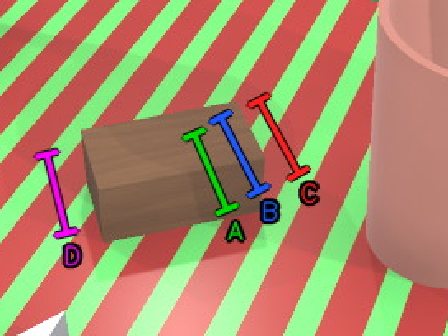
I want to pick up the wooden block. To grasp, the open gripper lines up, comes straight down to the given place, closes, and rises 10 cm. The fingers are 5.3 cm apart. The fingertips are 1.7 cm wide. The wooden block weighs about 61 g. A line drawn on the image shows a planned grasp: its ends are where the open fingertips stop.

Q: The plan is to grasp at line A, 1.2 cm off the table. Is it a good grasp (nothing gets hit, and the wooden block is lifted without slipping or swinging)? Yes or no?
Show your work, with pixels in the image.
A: Open fingertips: (194, 134) and (226, 209)
Way in: clear.
The fingers overlap it by 2.2 cm from their tips.
Width at the pads: 3.9 cm
Once gripped, the pads press on it head-on.
Weight: about 61 g
Center of mass: (171, 171), 1.9 cm horizontally from the middle of where it's gripped
The pads can hold that.
Answer: Yes
